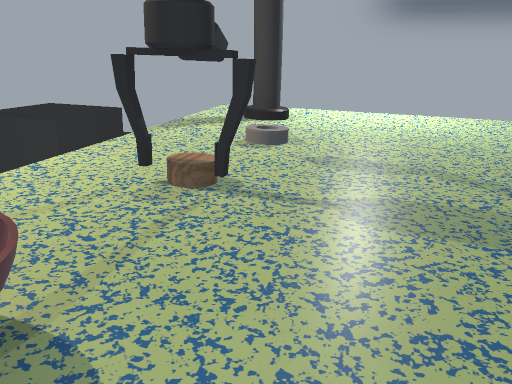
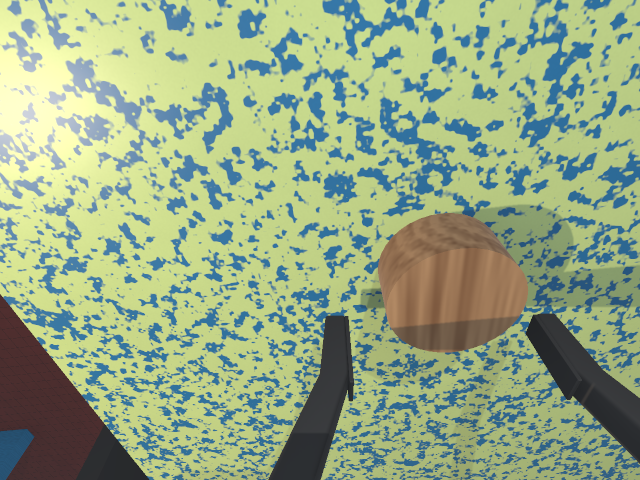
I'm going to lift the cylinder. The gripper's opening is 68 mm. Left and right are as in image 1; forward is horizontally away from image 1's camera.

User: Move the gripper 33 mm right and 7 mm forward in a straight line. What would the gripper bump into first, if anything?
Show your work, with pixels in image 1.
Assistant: Path of the gripper's tip: [182, 169] to [219, 169]
Height above the table: 14 mm to 14 mm
After 15 mm, a finger hits the cylinder at [168, 155].
Answer: The cylinder
